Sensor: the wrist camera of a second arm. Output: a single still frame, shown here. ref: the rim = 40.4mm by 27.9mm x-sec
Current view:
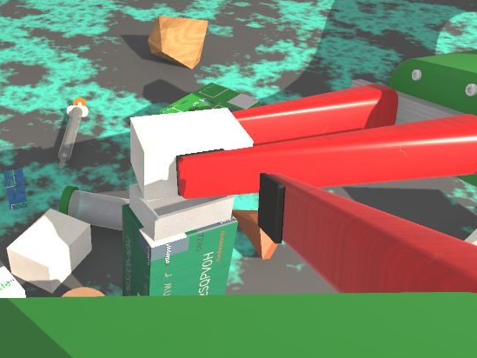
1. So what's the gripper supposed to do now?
Tilt the held lid's upper end 3.2° closer to the camera, pivoting on its lower end. Turn it 13.8° counterclockwise, as seen from its upper end. Shift the held lid 0.0017 m left and 0.0019 m farther from the camera. Then guide it straight on.
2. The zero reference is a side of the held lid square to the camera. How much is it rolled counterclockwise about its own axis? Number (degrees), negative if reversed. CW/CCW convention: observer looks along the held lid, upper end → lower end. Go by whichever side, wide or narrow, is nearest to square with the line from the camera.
16.9
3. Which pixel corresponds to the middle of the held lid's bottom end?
(185, 174)
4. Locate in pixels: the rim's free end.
(180, 191)
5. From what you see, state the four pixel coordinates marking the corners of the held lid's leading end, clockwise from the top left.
(130, 162), (222, 152), (246, 188), (144, 200)
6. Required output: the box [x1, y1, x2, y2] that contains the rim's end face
[129, 165, 234, 219]
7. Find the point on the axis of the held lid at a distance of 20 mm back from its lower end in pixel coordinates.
(188, 135)
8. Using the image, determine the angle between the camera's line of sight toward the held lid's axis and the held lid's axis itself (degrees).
58.0°
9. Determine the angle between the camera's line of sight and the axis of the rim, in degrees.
53.0°
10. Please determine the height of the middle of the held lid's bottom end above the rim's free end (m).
0.0107 m
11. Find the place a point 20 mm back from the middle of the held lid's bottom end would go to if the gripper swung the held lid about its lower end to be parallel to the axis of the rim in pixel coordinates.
(189, 136)
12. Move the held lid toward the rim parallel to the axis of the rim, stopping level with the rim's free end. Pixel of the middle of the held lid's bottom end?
(184, 193)
